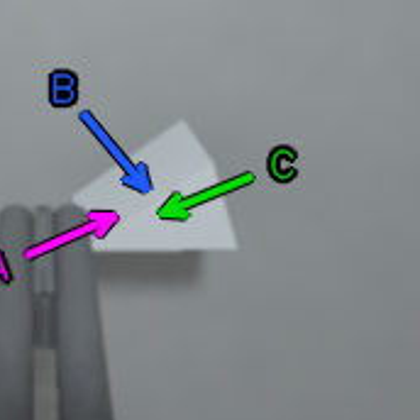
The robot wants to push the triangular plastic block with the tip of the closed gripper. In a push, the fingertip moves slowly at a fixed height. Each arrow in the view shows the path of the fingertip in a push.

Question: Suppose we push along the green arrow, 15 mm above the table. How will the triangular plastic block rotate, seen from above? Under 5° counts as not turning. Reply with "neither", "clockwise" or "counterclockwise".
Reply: clockwise
